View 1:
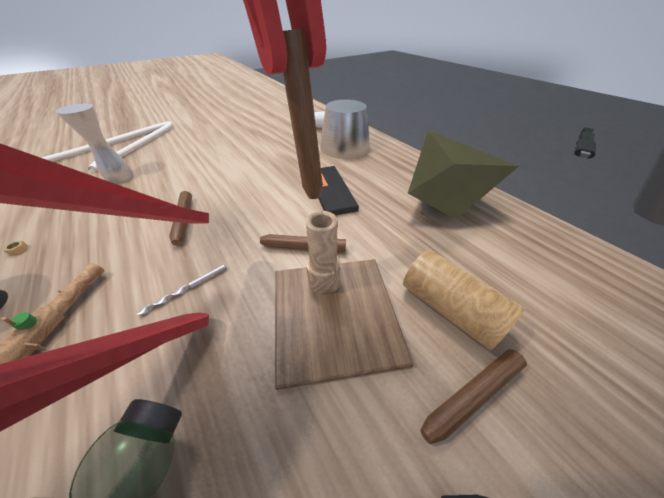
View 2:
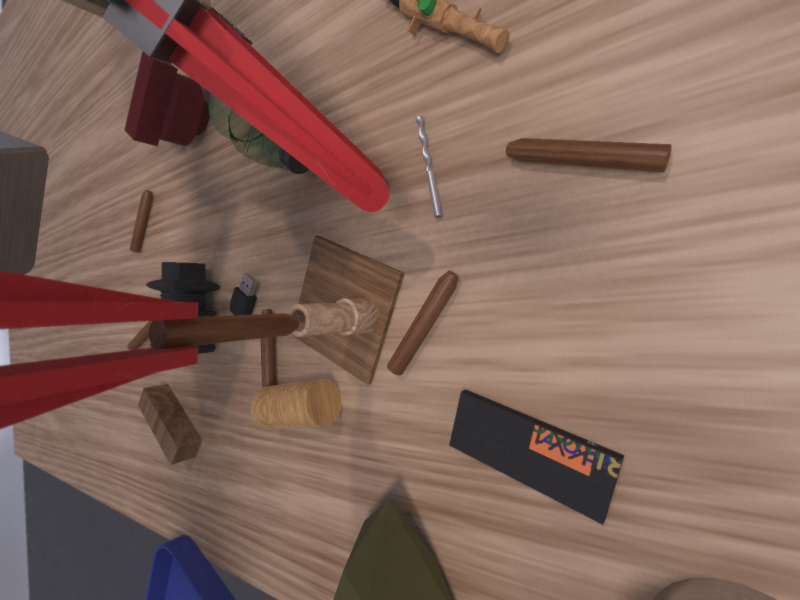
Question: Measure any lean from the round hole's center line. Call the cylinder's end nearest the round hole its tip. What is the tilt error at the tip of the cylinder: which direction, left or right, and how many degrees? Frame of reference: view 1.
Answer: Right, 4°

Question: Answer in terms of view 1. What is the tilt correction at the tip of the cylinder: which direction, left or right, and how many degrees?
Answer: Left, 4°

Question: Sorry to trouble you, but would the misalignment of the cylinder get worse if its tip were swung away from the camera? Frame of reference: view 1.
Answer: No

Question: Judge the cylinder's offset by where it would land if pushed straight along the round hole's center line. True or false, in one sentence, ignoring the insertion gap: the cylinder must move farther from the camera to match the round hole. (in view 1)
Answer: False, it must not move farther from the camera.

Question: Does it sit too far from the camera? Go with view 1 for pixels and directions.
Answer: Yes.

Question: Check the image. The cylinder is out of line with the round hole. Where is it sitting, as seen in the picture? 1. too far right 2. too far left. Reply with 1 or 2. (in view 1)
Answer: 2

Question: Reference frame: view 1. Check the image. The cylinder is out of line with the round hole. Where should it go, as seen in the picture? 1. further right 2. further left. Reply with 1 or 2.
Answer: 1
